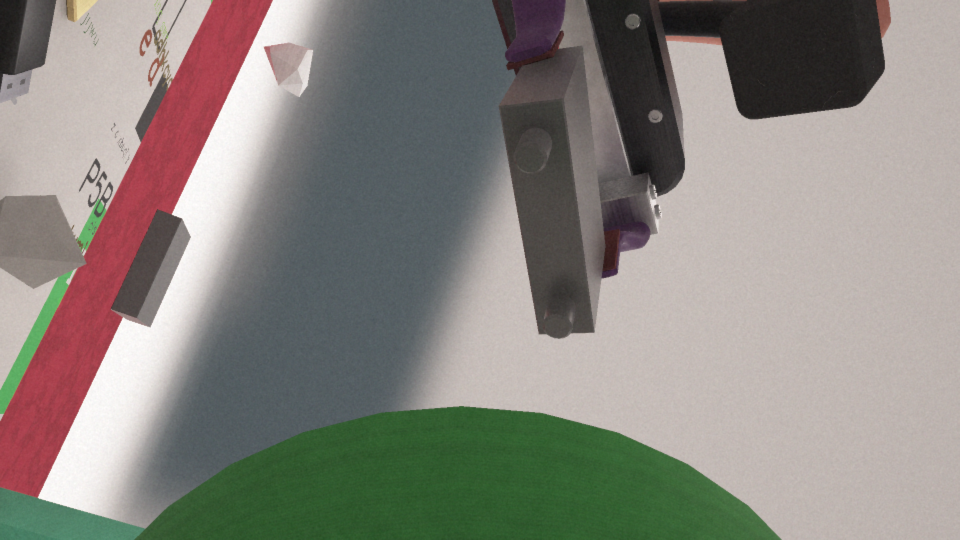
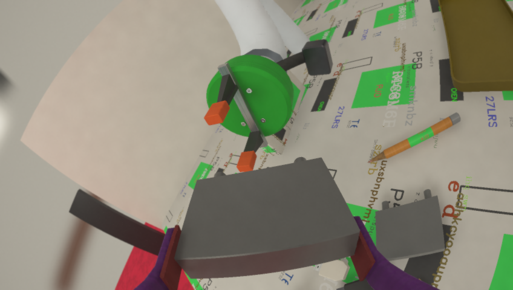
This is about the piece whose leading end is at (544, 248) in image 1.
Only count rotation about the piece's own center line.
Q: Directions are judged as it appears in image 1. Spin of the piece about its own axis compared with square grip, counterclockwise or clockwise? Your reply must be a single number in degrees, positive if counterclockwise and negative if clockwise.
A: -9

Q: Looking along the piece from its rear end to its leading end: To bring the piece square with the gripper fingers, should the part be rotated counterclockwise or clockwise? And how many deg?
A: clockwise, 9°
